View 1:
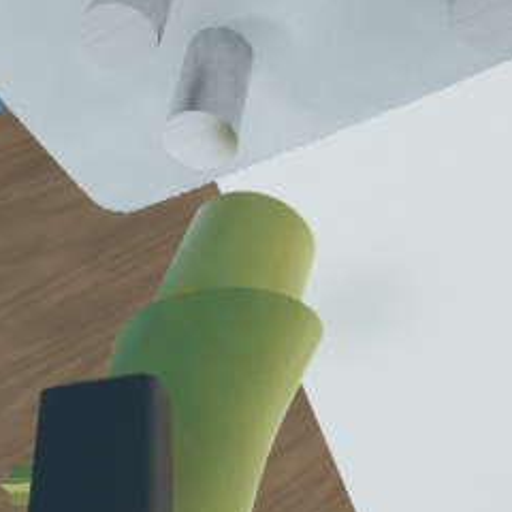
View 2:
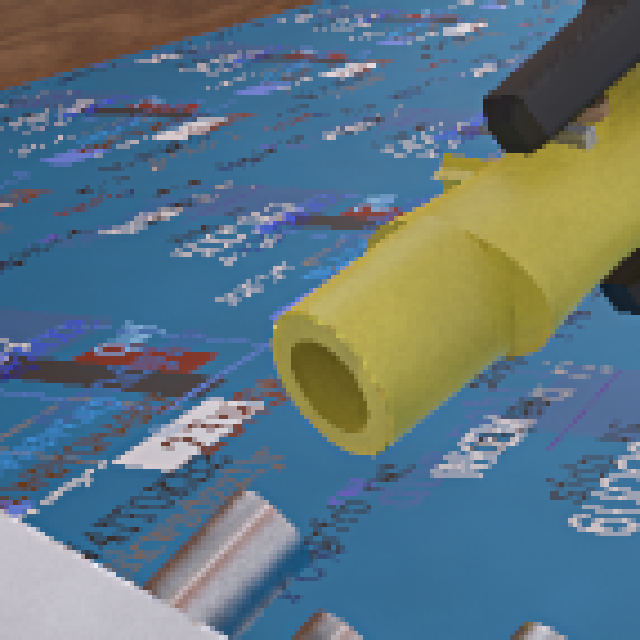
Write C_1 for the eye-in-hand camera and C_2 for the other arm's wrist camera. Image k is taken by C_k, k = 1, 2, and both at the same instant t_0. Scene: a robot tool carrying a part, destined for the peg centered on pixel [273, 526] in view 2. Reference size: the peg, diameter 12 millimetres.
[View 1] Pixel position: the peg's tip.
(199, 140)

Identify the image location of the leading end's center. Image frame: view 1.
(253, 241)

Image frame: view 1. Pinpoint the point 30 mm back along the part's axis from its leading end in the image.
(192, 390)

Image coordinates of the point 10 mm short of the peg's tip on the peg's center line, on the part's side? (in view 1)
(189, 184)

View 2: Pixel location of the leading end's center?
(328, 386)

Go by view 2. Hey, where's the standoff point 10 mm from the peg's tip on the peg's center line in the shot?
(330, 468)

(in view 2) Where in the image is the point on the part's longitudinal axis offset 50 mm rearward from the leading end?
(610, 168)

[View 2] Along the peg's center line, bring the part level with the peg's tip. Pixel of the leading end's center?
(250, 465)

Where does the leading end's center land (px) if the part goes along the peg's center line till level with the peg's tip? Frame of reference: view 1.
(262, 181)

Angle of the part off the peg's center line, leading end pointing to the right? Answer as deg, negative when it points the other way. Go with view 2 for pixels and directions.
-6

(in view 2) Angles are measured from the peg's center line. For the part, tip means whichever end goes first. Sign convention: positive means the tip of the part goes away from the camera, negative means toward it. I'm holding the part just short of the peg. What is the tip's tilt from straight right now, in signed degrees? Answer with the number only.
-8

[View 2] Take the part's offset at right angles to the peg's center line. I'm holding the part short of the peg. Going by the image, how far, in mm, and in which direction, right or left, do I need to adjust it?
6.7 mm, right

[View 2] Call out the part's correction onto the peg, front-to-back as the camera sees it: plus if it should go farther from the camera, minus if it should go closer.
+10.6 mm
